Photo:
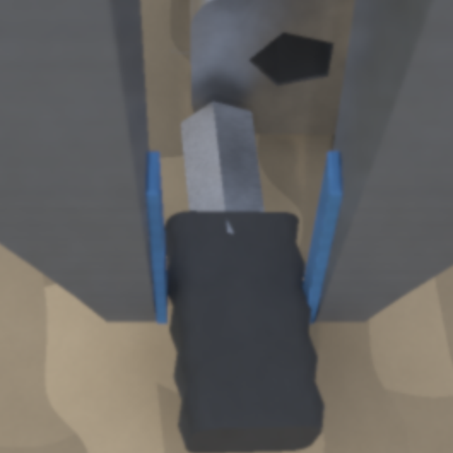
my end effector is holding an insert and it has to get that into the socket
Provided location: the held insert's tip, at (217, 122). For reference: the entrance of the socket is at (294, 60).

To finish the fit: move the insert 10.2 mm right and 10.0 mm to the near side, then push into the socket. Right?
Not yet. Tilt the insert's tail end 5° left, pivoting on its tip. Roll it 10° counterclockwise, as seen from its tail end. Then make that move, and guide it straight in.

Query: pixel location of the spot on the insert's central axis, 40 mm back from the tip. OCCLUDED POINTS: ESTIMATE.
(248, 395)

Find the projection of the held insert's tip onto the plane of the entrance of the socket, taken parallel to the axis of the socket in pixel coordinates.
(217, 108)
